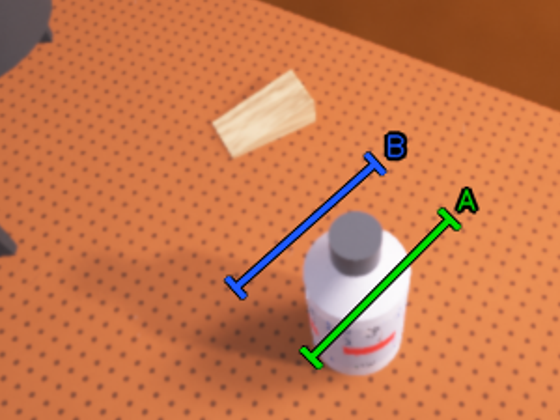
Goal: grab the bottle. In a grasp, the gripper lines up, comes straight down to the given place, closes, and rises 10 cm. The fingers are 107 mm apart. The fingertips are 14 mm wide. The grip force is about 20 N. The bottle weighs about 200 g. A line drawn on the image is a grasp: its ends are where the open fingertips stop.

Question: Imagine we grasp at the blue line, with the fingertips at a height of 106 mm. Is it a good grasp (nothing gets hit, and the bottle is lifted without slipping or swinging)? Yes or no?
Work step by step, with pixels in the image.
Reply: Open fingertips: (235, 287) and (375, 163)
Way in: clear.
Between the pads: nothing. They close 10 mm to the side of it.
Answer: No
